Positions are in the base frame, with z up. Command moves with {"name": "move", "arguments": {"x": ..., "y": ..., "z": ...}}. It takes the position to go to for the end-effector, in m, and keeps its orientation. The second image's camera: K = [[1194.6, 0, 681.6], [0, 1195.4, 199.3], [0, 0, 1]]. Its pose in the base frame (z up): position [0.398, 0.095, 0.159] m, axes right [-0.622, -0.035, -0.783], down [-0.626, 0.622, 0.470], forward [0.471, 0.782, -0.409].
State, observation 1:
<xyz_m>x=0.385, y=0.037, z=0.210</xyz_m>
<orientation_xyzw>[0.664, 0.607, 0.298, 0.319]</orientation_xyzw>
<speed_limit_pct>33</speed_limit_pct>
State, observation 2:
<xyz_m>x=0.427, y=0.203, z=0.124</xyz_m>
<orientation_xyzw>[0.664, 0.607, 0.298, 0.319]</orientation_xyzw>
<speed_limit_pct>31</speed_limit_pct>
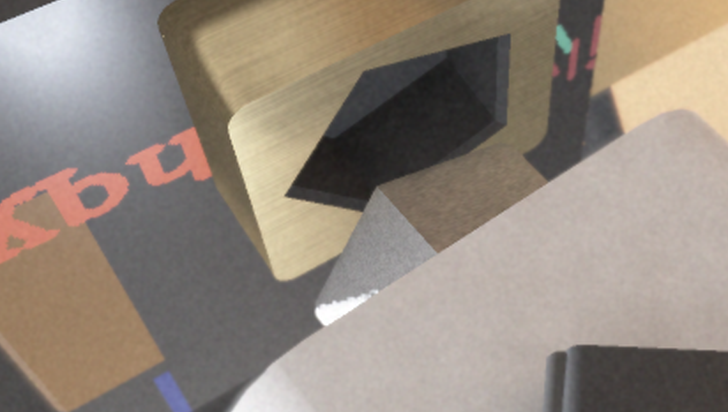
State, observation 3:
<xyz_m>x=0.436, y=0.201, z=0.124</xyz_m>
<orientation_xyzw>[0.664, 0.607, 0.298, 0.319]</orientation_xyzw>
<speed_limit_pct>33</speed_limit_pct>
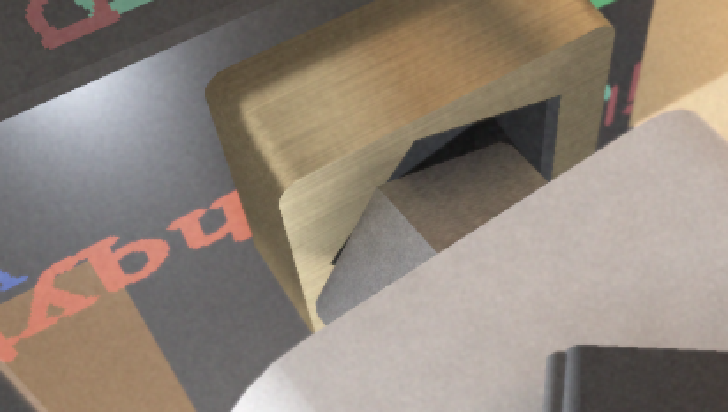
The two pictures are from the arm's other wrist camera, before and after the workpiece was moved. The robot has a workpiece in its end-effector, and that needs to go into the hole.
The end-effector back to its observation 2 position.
{"name": "move", "arguments": {"x": 0.427, "y": 0.203, "z": 0.124}}
